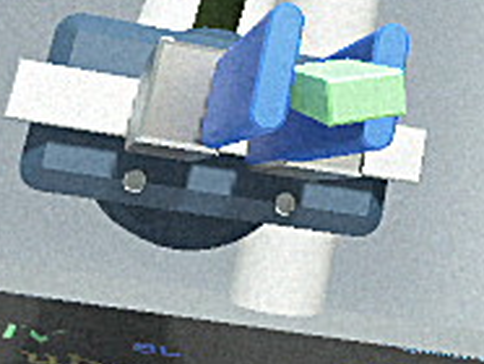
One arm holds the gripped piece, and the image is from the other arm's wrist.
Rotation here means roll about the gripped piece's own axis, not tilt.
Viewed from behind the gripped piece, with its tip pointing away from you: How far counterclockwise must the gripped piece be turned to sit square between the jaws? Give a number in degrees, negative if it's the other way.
17.2
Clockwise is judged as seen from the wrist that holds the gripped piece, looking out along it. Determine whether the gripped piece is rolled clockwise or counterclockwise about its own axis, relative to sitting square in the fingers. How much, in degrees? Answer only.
17.2° clockwise
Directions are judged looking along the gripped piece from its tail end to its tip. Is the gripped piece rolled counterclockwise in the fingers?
no
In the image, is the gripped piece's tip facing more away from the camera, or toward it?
toward
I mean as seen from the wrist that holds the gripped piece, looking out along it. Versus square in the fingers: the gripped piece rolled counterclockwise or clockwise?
clockwise
